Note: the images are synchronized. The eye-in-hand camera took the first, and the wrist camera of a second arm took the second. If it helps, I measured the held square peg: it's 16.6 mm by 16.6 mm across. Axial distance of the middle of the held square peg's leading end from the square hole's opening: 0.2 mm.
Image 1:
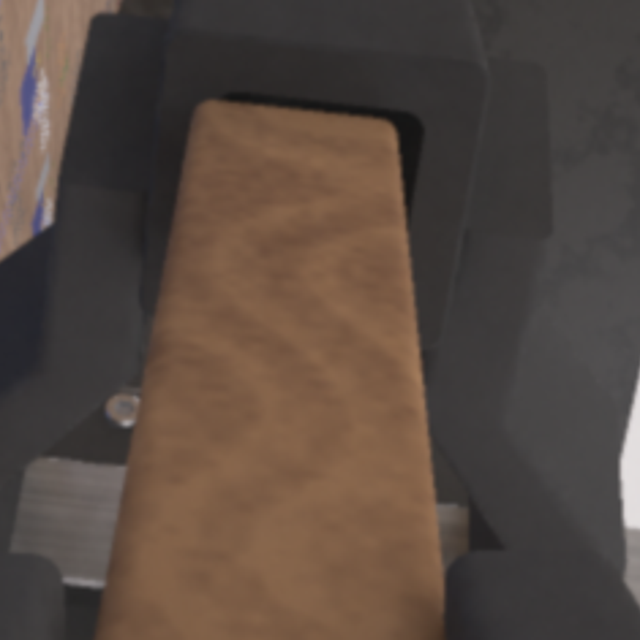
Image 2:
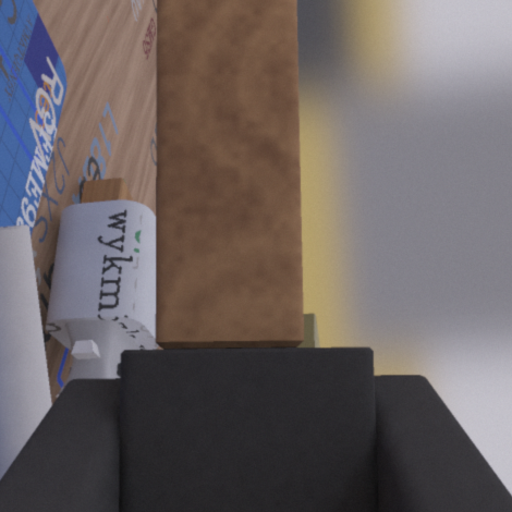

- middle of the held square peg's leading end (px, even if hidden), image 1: (284, 199)
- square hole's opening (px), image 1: (308, 197)
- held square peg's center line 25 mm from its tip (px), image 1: (278, 342)
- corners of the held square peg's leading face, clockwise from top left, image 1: (202, 104), (388, 125), (363, 290), (185, 270)
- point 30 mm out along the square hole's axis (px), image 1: (305, 374)
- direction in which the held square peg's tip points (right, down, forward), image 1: [0.06, -0.44, 0.90]
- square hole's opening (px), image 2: (246, 349)
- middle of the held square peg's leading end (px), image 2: (230, 348)
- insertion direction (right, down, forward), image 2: [0.01, 0.99, -0.12]
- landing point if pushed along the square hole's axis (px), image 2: (230, 349)
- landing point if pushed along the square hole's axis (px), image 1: (284, 199)

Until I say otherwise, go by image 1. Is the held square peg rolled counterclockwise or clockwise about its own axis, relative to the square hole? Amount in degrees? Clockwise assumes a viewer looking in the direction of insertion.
0 deg

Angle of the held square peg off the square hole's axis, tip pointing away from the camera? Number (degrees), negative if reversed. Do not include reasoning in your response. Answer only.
0

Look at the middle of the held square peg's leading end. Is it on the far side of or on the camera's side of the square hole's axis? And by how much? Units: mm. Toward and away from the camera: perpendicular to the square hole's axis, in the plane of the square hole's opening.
0.2 mm to the far side
